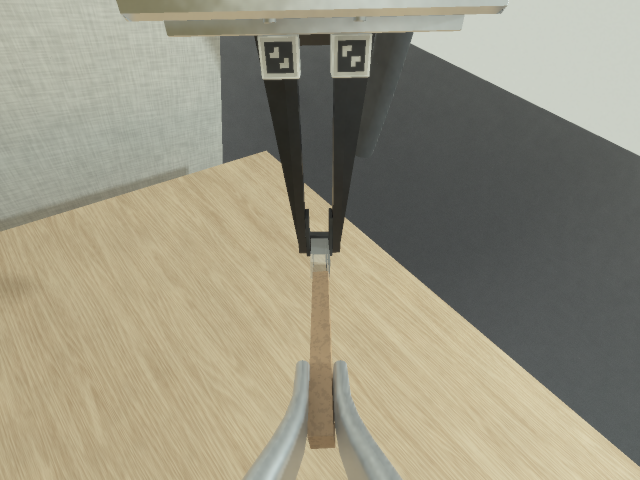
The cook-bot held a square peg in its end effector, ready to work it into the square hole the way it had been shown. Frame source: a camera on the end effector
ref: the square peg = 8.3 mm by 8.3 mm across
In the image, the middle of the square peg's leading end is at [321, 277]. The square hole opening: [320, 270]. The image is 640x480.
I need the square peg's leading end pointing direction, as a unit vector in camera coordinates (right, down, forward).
[0.00, -0.53, 0.85]
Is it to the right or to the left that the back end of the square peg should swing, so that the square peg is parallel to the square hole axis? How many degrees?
Right, 2 degrees
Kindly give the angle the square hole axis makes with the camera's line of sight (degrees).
35 degrees
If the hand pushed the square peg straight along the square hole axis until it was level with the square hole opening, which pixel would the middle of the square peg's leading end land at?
[320, 257]
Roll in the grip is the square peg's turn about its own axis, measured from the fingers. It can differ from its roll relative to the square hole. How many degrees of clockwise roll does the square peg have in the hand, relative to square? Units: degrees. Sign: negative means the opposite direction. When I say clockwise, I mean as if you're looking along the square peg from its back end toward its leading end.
-6
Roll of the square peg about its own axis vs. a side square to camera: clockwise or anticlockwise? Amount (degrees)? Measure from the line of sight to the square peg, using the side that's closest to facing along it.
Anticlockwise, 6 degrees
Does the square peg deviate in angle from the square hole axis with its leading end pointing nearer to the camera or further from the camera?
Nearer
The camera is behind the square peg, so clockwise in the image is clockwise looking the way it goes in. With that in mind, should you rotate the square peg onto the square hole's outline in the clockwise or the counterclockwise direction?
Rotate it in the clockwise direction.
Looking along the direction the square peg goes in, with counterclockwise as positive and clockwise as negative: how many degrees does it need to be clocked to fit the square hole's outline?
-9°
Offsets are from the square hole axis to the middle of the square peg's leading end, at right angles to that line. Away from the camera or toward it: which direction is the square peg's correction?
Away from the camera.
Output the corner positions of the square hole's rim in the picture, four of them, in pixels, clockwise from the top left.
[313, 264], [327, 264], [326, 276], [312, 276]
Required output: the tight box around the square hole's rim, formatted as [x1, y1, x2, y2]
[312, 264, 327, 276]
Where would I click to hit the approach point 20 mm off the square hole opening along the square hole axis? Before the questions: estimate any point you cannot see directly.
[321, 290]
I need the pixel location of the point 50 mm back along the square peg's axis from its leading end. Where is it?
[321, 354]
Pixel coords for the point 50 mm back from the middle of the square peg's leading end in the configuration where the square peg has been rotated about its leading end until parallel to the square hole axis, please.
[324, 350]
